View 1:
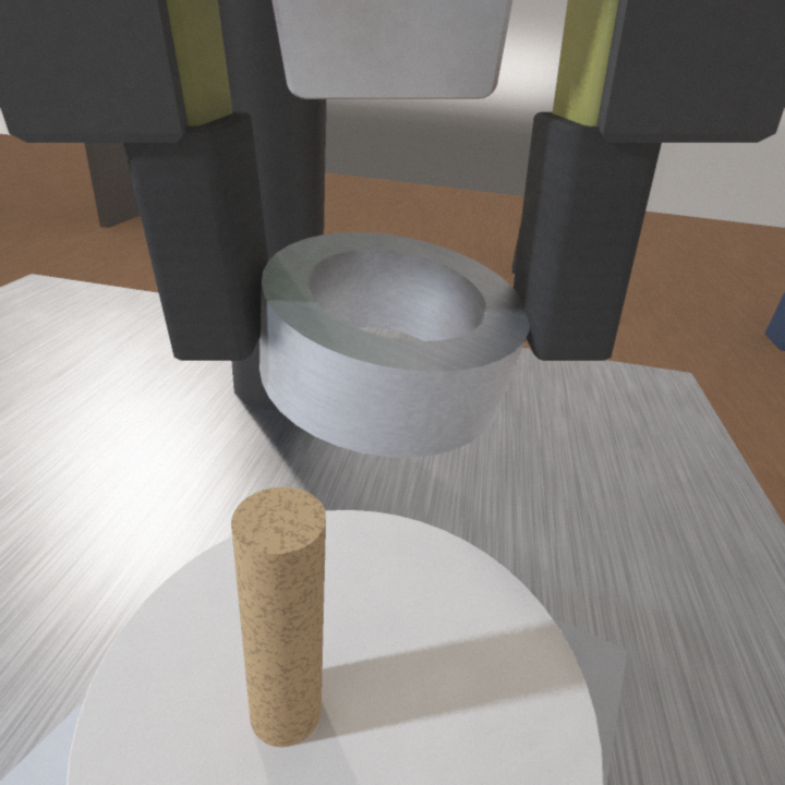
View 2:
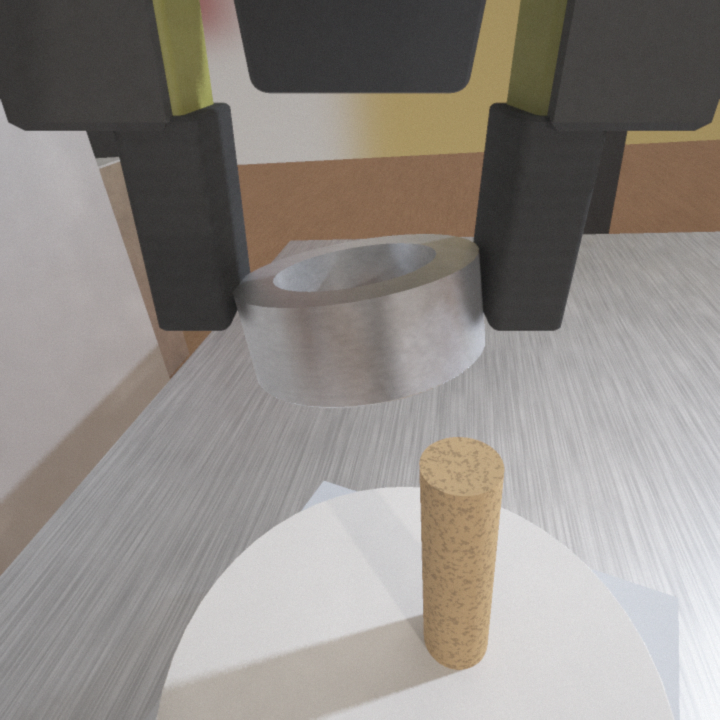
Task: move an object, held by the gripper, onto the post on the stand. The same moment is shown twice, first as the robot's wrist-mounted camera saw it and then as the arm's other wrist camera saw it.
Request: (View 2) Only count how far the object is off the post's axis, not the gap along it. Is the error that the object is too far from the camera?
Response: No
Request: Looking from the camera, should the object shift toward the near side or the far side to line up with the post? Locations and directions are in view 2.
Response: Far side
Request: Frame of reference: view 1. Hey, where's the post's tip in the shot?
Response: x=279, y=518
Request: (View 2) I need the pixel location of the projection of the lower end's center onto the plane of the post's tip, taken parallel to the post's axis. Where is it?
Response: x=379, y=479
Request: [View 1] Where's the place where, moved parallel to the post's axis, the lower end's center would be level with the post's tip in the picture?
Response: x=371, y=512
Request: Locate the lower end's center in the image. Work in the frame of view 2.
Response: x=368, y=349
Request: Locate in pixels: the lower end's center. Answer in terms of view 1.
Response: x=383, y=371
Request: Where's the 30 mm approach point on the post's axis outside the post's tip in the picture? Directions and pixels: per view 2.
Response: x=465, y=335
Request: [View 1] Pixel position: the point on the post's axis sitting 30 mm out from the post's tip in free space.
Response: x=274, y=374
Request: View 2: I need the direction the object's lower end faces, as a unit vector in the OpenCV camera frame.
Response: [0.17, 0.90, 0.41]
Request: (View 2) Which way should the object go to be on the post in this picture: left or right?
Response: right
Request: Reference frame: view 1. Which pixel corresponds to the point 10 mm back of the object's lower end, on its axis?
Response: x=393, y=317
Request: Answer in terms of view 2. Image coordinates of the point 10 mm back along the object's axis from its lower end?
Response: x=358, y=293
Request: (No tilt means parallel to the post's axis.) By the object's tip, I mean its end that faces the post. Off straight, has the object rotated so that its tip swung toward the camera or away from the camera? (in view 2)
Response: Toward the camera
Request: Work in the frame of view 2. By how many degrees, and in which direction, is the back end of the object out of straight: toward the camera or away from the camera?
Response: 7°, away from the camera
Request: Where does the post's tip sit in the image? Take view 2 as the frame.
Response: x=461, y=464
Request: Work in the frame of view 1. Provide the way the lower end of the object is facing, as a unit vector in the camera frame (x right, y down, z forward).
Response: [-0.17, 0.77, 0.62]
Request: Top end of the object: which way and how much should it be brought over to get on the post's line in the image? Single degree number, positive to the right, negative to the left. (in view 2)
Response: 6°
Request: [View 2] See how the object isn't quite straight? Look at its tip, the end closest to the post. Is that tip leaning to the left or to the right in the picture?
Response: Right
